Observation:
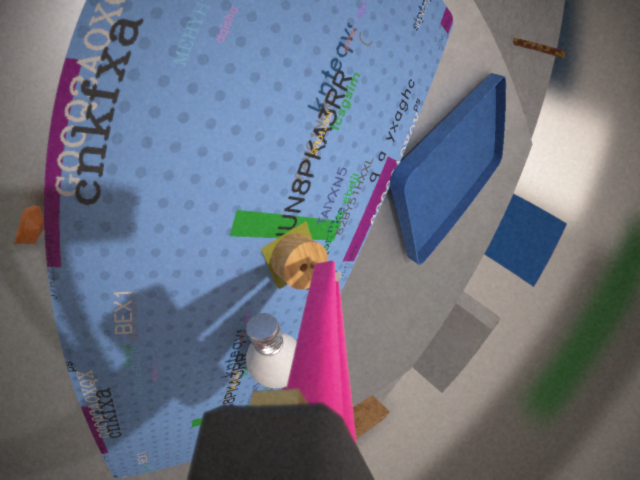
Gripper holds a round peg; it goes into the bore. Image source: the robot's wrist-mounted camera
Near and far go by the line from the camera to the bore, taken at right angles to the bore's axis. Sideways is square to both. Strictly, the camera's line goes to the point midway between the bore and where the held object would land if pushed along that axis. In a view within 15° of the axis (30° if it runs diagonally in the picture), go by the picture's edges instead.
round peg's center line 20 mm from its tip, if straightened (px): [330, 276]
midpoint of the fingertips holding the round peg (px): [326, 269]
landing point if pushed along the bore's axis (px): [311, 263]
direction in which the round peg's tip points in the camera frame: [-0.51, -0.18, 0.84]
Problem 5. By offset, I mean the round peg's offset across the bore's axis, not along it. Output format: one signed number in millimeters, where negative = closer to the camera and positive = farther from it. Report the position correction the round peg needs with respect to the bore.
-3.4
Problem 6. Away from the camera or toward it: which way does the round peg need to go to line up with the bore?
toward
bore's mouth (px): [303, 267]
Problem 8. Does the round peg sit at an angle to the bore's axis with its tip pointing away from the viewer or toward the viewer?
away
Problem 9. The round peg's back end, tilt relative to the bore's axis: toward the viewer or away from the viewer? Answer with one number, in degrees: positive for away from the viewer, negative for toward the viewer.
-9
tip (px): [313, 265]
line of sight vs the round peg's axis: 34 deg
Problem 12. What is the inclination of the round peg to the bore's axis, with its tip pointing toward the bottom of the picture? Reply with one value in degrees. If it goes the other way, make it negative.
+5
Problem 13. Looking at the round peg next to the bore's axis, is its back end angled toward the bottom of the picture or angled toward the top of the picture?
up
